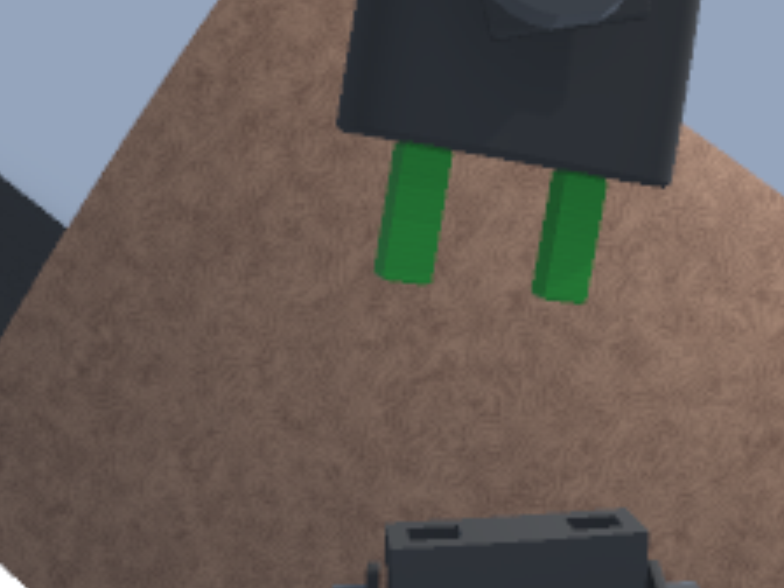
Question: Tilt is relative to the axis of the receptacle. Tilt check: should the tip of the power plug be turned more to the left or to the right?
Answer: right
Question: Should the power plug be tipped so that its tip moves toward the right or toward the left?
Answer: Its tip should move toward the right.
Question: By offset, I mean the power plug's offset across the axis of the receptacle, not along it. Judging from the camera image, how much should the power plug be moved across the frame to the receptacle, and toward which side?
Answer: 4 mm toward the right
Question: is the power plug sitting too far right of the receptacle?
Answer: no
